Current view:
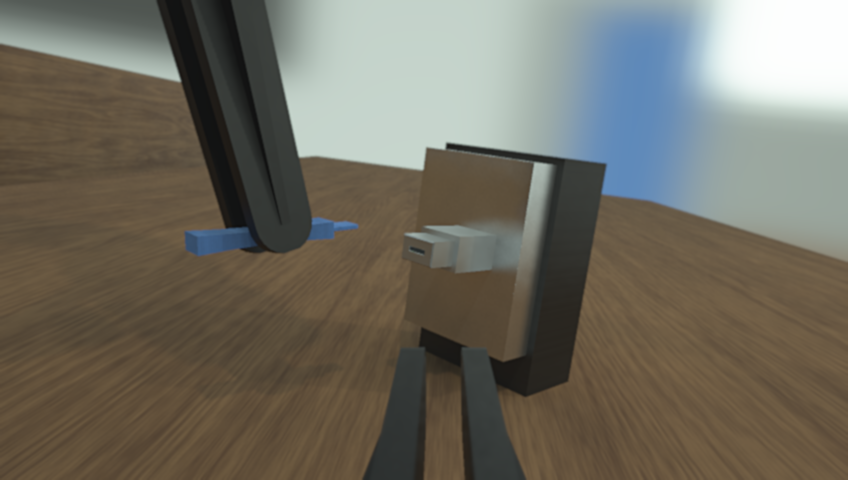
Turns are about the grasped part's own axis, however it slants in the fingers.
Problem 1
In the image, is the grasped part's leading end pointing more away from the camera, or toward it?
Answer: away
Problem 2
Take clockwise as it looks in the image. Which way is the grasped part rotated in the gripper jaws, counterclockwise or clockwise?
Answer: clockwise
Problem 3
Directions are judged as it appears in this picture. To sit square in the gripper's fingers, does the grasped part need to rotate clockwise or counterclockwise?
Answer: counterclockwise
